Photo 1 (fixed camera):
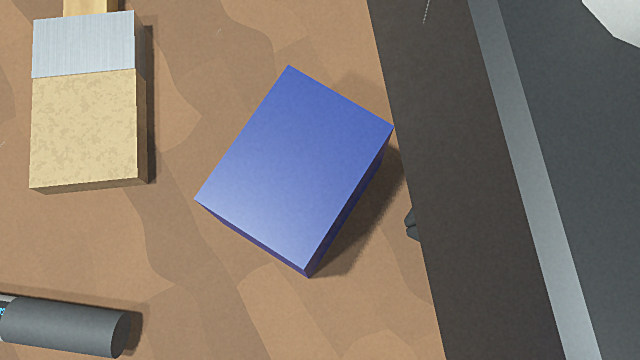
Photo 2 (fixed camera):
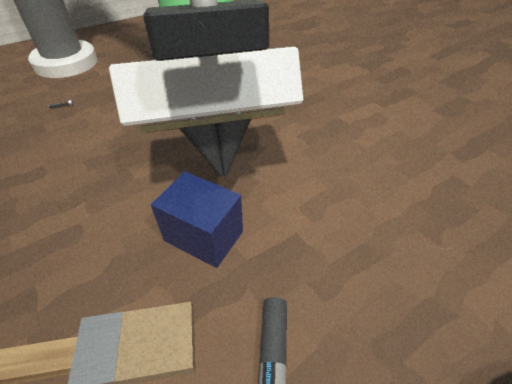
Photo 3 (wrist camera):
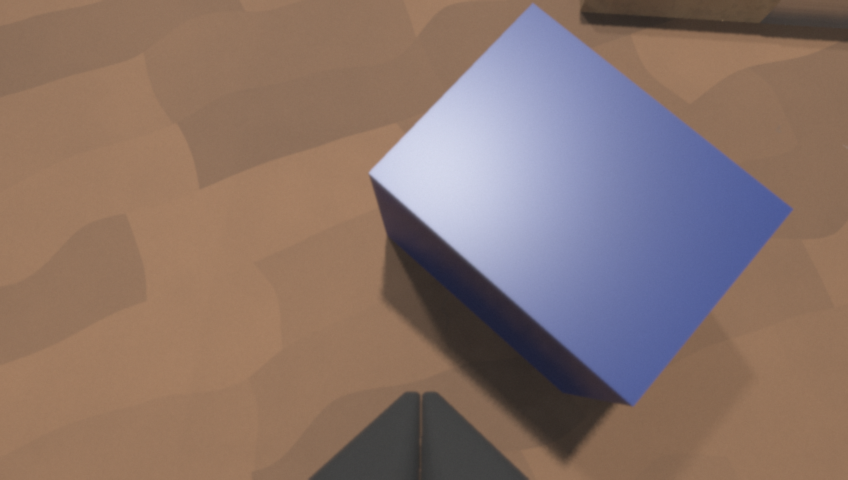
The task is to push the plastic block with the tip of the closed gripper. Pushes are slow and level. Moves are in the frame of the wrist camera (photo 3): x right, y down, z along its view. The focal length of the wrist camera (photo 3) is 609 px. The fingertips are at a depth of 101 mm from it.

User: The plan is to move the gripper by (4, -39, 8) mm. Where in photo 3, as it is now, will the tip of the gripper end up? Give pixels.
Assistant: (445, 180)

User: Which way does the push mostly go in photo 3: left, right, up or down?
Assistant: up

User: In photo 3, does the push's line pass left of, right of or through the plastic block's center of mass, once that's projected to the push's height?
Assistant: Left of it

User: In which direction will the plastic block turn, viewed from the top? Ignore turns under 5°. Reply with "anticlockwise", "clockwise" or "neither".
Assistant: clockwise

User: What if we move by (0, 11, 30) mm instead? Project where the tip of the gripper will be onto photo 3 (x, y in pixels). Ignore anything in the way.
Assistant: (421, 423)

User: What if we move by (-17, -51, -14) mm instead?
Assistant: (301, 80)

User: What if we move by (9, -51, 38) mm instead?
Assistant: (460, 139)

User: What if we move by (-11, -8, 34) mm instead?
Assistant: (373, 329)
